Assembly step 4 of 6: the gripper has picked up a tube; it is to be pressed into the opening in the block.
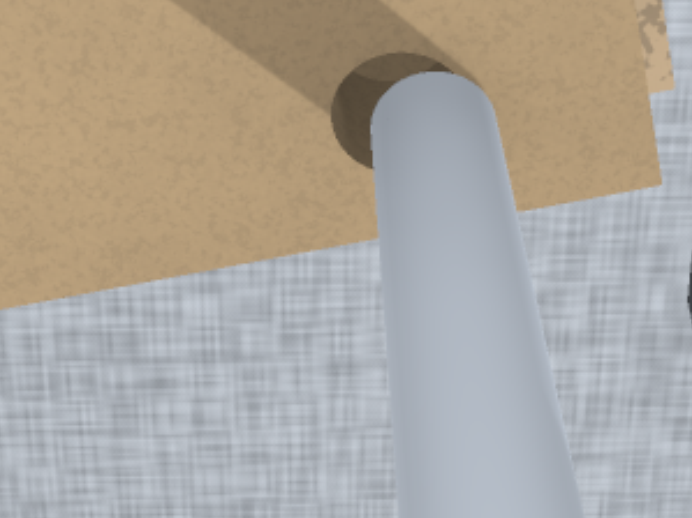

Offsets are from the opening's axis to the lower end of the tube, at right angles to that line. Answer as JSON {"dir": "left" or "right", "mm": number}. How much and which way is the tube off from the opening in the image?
{"dir": "right", "mm": 3.2}
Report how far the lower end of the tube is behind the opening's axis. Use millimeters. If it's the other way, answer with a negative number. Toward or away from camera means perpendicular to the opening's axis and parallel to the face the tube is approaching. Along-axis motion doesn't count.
0.9
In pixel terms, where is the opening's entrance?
[400, 114]
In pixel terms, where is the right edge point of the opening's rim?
[469, 105]
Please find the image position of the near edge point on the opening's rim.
[392, 53]
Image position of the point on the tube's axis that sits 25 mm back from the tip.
[454, 273]
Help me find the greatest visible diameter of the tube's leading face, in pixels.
126
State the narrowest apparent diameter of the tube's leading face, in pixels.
109
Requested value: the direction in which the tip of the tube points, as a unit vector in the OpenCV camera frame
[-0.03, -0.37, 0.93]
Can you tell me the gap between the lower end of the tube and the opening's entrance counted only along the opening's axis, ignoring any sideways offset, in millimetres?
1.8
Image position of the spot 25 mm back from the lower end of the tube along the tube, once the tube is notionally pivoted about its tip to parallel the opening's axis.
[454, 273]
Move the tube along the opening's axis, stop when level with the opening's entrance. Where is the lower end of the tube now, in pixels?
[432, 118]
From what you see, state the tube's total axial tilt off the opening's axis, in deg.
0
